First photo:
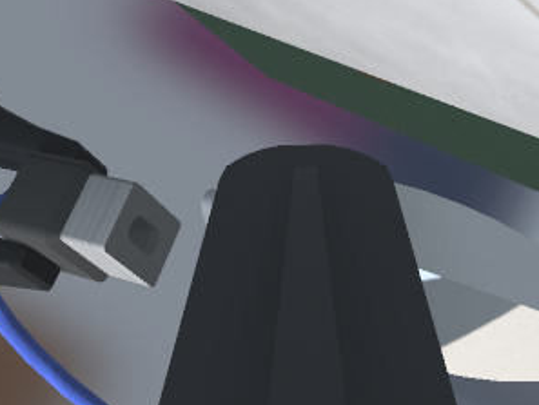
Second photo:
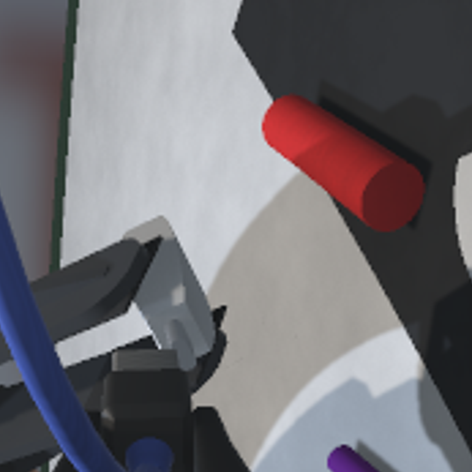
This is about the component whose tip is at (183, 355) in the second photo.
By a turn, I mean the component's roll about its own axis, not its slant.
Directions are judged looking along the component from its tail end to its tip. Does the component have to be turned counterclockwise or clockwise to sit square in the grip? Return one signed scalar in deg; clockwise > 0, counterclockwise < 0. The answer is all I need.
15
